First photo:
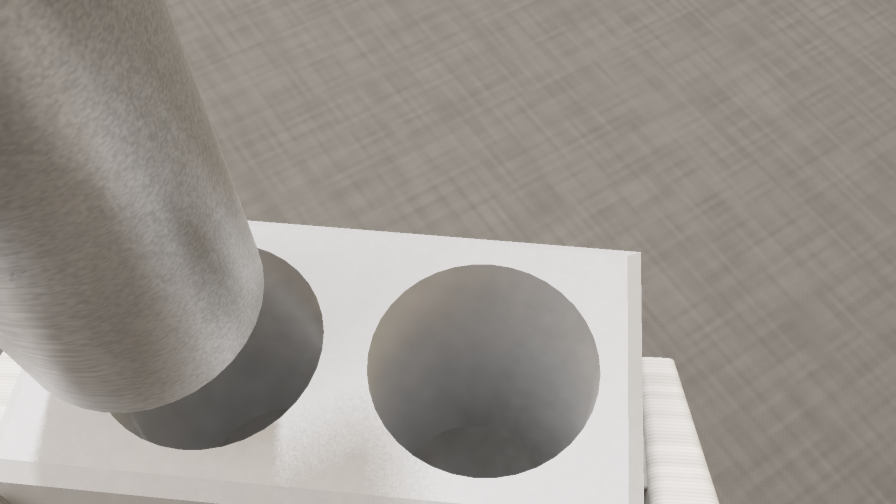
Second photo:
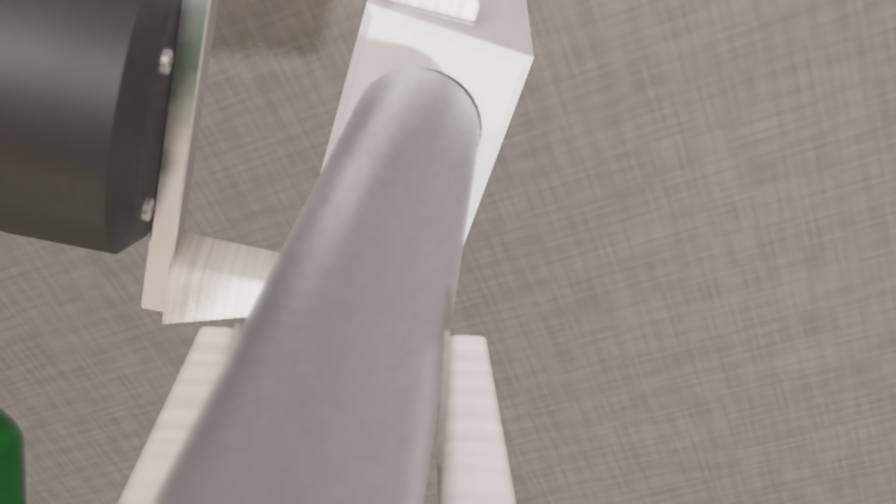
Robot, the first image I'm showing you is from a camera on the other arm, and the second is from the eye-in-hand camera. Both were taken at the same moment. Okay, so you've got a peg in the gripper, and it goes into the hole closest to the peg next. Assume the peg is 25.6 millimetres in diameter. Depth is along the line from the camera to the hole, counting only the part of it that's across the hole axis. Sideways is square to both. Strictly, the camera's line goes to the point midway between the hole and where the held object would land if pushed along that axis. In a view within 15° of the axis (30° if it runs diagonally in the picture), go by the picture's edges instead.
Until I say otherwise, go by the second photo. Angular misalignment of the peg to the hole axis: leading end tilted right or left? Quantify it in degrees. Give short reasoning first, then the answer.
Leading end at [415, 130]
50 mm back along its center line: [376, 252]
If it were straight, that would be at [391, 252]
The difference has a component of 14.8 px left
At about 6.63 px/mm, that's 14.8 / 6.63 = 2.2 mm
Its rear end leans asin(2.2 / 50) = 3° that way, so its leading end points right
Answer: 3 degrees right
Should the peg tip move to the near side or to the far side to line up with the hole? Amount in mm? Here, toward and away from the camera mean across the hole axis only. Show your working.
The second photo: leading end at [415, 130], hole at [420, 127]
The first photo: leading end at [139, 293], hole at [209, 339]
Let g be the gap along the axis, d the offset away from the second photo's camera, and s the offset to the right in the second photo
s ≈ -0.8 mm
In the second photo it looks 0.7 mm out along the axis: 0.37 g + 0.93 d + 0.01 s = 0.7
In the first photo it looks 7.5 mm out along the axis: 0.5 g - 0.44 d + 0.75 s = 7.5
Solving: g = 12.5 mm, d = -4.2 mm
Answer: 4.2 mm to the far side
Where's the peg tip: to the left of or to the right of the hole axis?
left
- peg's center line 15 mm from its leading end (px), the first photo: [89, 217]
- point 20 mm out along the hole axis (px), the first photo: [161, 247]
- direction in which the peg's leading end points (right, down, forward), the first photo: [0.00, 0.49, 0.87]
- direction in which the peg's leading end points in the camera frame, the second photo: [0.09, -0.49, 0.87]
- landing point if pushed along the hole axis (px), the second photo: [420, 108]
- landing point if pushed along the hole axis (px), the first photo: [171, 346]
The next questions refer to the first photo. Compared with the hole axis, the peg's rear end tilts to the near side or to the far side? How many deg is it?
2 degrees to the near side
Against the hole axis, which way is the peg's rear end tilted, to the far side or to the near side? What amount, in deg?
2 degrees to the near side
